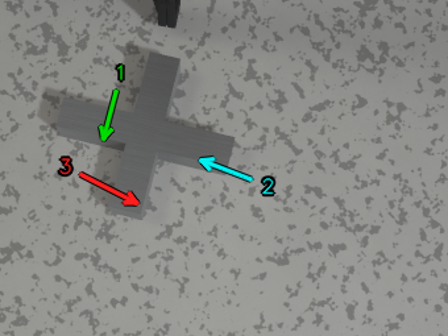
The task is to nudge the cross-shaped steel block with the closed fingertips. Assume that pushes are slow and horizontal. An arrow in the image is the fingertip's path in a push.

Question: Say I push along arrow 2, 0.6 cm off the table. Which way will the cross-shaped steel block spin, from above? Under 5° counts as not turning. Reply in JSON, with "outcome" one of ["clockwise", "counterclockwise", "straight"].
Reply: {"outcome": "straight"}
